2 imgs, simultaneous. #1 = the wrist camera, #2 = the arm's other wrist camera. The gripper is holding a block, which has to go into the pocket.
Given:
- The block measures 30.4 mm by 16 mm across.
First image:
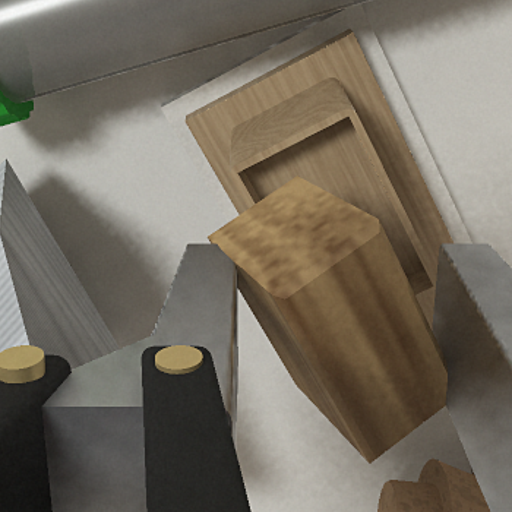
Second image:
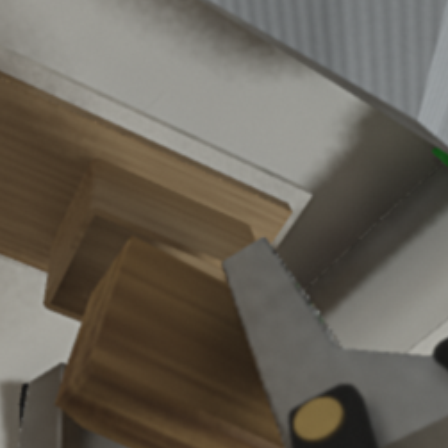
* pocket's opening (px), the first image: [338, 231]
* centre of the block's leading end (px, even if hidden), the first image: [293, 282]
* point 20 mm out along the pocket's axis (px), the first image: [355, 285]
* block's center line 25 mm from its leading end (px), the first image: [377, 350]
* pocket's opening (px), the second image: [157, 296]
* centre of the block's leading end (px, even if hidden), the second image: [196, 303]
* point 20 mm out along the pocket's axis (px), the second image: [164, 363]
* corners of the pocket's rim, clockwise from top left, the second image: [94, 214], [267, 288], [212, 367], [49, 303]
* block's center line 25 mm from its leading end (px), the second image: [166, 436]
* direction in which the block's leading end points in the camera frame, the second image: [0.25, -0.73, 0.63]
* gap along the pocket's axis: 13.7 mm
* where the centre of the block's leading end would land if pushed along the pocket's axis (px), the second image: [187, 261]
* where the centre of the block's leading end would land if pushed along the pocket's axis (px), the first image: [288, 246]

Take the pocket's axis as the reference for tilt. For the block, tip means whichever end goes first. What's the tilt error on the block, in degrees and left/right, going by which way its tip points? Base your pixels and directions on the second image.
17° right

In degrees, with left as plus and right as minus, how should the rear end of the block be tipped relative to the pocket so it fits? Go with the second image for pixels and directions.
-17°

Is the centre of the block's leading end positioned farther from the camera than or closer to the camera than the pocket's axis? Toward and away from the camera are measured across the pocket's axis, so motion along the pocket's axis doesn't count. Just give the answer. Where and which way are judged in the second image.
closer

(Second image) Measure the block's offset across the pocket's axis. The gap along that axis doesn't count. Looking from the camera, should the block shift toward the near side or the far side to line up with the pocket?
Far side

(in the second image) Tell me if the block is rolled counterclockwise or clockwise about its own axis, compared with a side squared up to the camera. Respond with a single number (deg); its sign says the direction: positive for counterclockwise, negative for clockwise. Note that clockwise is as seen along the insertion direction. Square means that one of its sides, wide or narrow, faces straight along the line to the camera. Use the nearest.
-21

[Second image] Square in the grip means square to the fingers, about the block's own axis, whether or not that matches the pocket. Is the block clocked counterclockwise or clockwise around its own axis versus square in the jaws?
counterclockwise

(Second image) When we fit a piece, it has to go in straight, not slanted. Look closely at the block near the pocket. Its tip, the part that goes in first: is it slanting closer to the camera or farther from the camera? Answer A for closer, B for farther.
A

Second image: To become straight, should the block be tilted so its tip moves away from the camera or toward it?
It should be tilted so its tip moves away from the camera.
